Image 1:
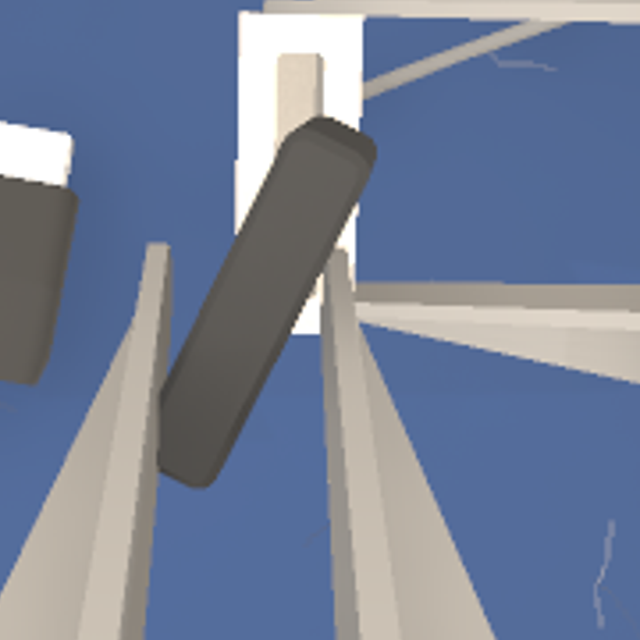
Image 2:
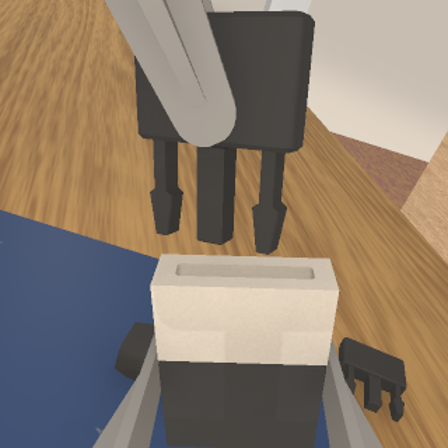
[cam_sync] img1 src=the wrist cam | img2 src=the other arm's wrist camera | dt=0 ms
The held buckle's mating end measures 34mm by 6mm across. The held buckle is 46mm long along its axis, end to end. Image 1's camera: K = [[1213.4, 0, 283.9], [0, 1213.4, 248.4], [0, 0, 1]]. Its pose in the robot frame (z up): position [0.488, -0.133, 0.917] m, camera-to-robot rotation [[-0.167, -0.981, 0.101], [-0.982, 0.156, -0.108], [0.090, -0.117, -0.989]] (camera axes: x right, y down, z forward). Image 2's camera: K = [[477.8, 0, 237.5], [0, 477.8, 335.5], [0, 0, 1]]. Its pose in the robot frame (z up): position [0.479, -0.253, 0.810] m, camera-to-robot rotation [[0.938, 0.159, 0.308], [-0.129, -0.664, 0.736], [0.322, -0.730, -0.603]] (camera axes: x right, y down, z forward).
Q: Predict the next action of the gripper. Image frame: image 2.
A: Tilt the held buckle's rear end 8° toward the viewer, pivoting on its leading end. Twist it 25° anticlockwise, as seen from its rear end. Shift the held buckle 7.5 mm to the right and 0.6 mm toward the viewer. Then push it straight in.
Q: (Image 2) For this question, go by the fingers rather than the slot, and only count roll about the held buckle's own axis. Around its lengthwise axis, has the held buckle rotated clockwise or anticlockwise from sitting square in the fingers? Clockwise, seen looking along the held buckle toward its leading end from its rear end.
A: clockwise
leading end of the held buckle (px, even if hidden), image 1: x=295, y=241
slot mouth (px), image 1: x=297, y=178
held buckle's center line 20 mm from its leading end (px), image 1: x=278, y=268
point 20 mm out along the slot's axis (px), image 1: x=303, y=200
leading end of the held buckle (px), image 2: x=215, y=240
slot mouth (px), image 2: x=245, y=271
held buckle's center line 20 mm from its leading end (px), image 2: x=216, y=153
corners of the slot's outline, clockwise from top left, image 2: x=178, y=263, x=312, y=266, x=315, y=279, x=174, y=275
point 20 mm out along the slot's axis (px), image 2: x=247, y=192
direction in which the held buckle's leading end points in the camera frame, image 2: [-0.04, 0.88, 0.46]
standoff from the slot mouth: 7.9 mm
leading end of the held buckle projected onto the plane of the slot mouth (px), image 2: x=215, y=269
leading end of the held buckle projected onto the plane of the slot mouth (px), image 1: x=293, y=230
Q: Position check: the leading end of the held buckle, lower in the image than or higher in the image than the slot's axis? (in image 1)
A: lower
